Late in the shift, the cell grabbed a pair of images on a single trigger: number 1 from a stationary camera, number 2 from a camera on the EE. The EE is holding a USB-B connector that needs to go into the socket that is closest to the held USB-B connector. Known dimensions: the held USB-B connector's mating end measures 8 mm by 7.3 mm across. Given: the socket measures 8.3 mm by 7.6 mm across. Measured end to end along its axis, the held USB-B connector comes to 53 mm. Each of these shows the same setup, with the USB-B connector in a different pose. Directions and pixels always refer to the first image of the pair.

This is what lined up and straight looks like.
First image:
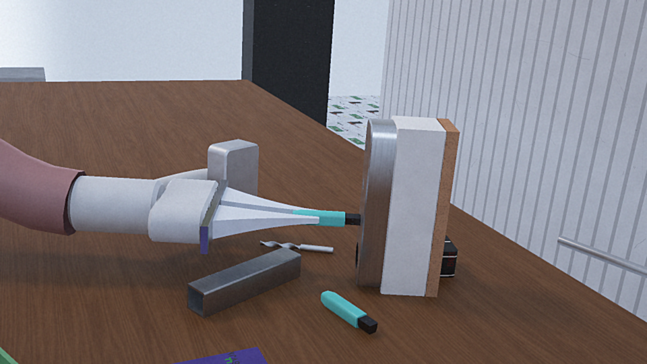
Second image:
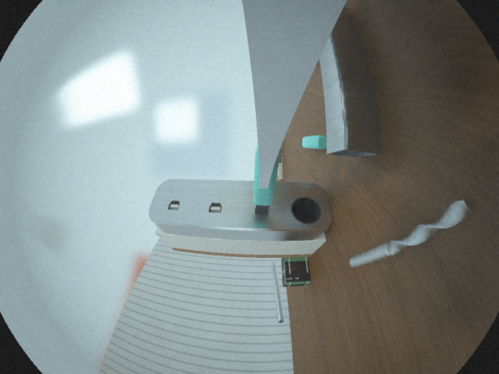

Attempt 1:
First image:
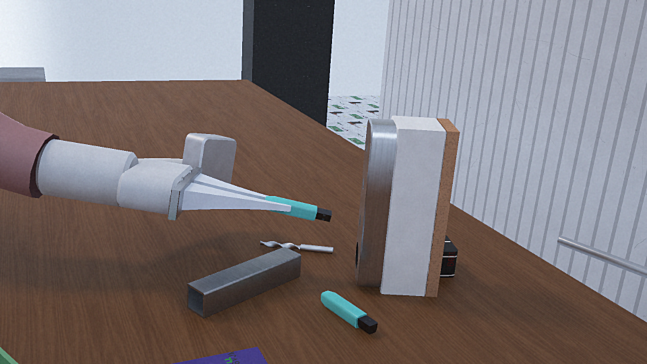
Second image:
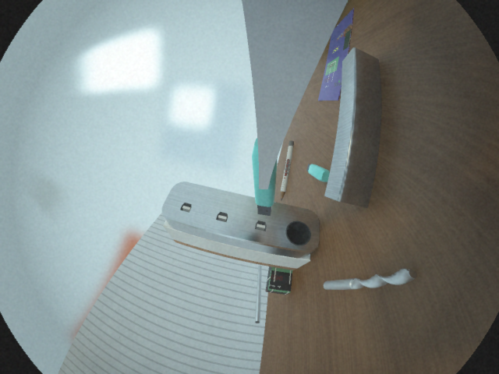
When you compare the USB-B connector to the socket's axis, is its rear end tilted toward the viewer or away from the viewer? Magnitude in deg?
toward, 5 degrees

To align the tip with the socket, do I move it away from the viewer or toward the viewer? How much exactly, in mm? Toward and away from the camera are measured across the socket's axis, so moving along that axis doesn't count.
away, 0.5 mm

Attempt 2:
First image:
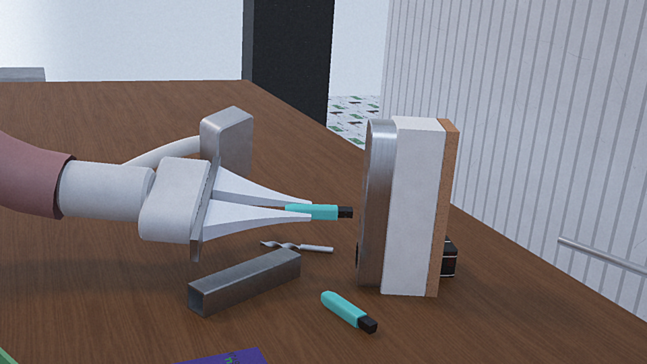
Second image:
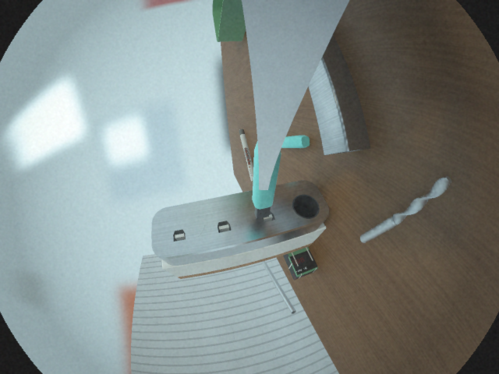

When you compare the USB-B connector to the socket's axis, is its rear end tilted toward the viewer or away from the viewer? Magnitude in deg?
toward, 4 degrees

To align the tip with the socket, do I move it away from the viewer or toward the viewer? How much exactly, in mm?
away, 1.9 mm

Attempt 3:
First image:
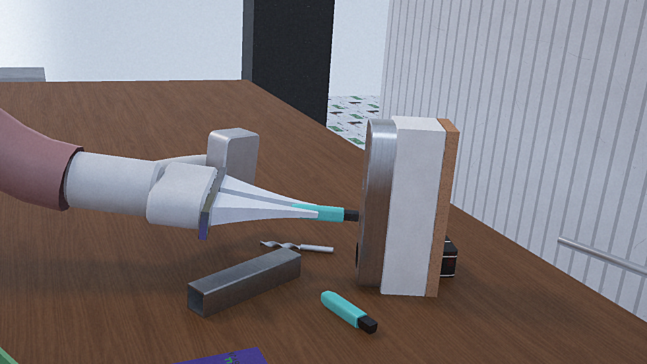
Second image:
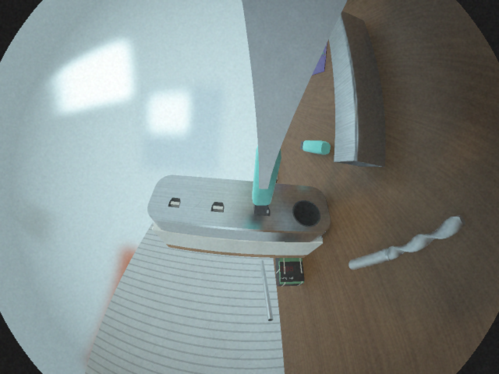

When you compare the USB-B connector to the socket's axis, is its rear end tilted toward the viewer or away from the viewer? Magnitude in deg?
toward, 2 degrees

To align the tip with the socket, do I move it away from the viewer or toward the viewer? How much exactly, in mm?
away, 1.2 mm

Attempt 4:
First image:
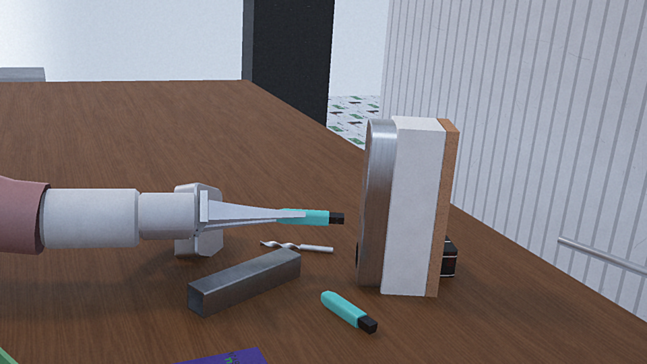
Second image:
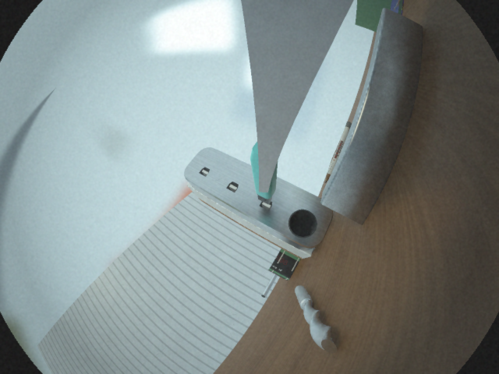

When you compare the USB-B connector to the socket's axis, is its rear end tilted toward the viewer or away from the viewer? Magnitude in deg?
0 degrees

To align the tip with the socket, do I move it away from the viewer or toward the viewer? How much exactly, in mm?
0.0 mm

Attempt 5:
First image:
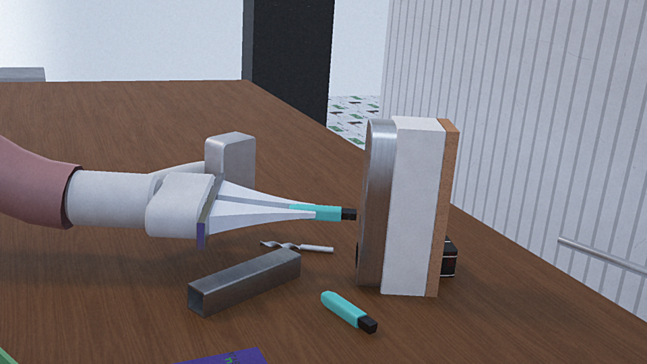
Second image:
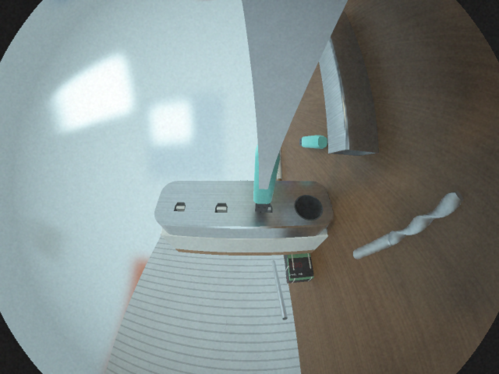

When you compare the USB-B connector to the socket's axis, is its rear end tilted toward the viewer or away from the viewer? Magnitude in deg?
away, 3 degrees

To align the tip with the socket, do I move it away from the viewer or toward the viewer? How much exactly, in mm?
away, 0.4 mm
